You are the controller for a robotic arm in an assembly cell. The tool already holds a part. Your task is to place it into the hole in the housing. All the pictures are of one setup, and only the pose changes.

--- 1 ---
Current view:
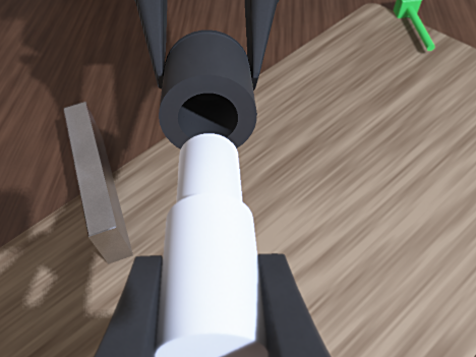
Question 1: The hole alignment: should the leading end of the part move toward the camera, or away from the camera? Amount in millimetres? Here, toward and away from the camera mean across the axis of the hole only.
0.0 mm
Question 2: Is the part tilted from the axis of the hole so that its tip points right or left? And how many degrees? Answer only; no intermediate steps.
0.0°
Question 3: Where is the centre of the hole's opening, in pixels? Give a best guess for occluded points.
(208, 119)

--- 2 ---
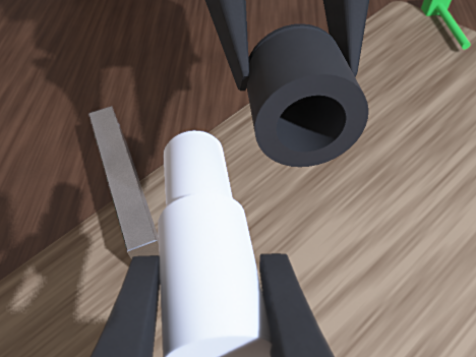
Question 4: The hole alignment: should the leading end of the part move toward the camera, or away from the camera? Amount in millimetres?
0.7 mm toward
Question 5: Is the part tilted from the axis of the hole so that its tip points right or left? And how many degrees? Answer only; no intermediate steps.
4.1° left
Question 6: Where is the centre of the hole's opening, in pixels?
(310, 125)

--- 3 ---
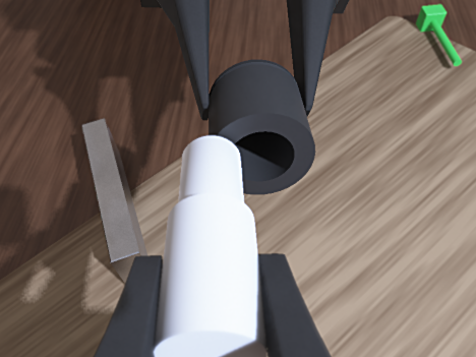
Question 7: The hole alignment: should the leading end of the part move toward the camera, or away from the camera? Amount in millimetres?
2.0 mm away
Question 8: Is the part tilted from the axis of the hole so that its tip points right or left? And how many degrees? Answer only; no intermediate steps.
0.5° right
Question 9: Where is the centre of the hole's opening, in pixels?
(261, 157)

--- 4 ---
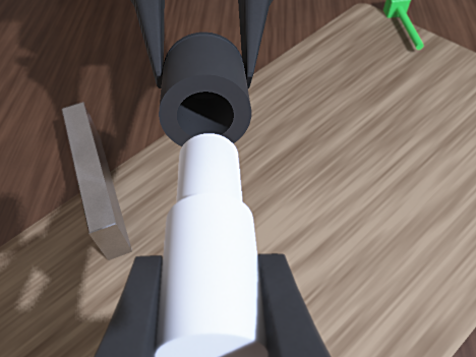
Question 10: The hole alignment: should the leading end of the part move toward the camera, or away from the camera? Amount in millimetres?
3.2 mm away
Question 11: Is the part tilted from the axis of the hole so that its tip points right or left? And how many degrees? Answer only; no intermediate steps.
1.0° right
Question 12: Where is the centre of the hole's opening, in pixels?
(205, 116)

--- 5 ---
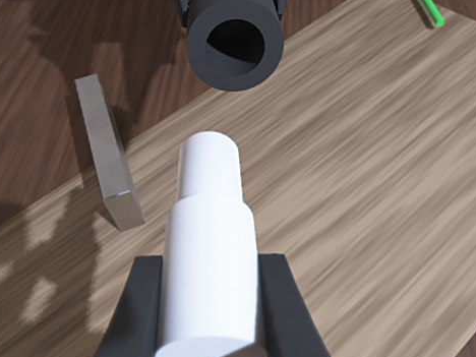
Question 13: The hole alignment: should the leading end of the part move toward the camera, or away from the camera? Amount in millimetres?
11.3 mm toward
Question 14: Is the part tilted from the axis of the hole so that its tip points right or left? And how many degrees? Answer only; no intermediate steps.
0.2° right
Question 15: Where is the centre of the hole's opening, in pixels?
(234, 49)

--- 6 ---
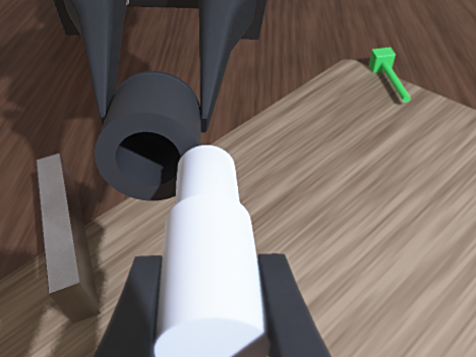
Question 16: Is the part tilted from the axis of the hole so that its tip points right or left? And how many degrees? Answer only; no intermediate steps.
0.4° left
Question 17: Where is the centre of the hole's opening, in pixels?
(148, 160)

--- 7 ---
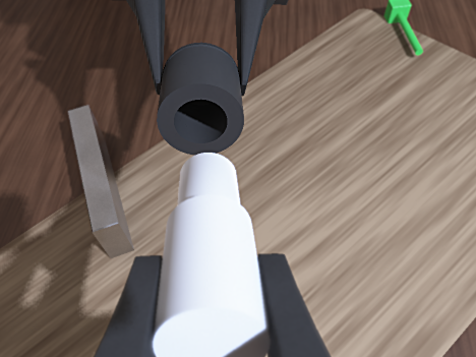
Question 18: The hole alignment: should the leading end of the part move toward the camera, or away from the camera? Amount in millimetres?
2.5 mm away
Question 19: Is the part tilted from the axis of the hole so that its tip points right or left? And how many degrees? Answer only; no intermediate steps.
0.1° left
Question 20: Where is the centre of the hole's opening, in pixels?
(200, 122)

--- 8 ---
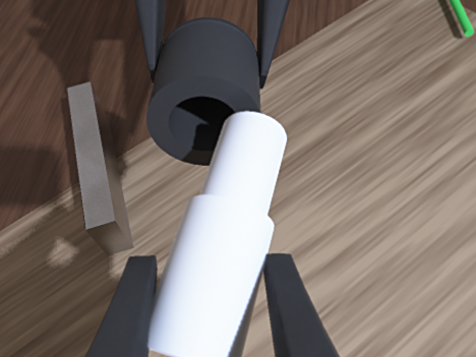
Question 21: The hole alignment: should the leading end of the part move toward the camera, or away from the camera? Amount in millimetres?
1.2 mm away
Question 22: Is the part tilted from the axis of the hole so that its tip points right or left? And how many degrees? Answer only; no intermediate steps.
14.3° right
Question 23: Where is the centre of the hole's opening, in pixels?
(203, 125)
